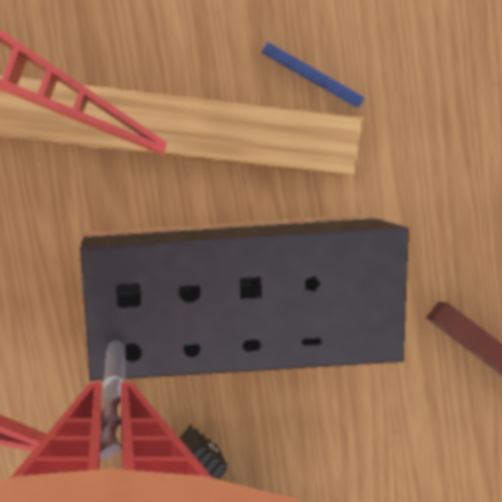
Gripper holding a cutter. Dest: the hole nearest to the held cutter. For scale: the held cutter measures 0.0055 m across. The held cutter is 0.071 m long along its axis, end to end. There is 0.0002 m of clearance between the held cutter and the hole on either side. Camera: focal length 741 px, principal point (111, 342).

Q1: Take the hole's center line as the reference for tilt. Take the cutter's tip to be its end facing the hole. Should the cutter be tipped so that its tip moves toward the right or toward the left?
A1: Its tip should move toward the left.
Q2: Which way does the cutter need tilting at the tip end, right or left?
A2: Left
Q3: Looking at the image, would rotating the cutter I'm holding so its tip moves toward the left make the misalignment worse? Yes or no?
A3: No
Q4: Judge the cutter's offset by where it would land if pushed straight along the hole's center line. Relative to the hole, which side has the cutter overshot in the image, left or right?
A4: Left
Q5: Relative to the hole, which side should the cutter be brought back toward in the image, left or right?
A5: Right
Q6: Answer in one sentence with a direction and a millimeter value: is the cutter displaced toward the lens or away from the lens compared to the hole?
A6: It is displaced 1.7 mm toward the lens.
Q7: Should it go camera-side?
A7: No.
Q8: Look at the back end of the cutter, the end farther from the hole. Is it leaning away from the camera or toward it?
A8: Away
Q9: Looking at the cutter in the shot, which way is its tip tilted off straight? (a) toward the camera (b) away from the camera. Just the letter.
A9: a
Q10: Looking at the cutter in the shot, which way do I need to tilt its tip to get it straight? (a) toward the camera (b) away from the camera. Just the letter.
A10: b
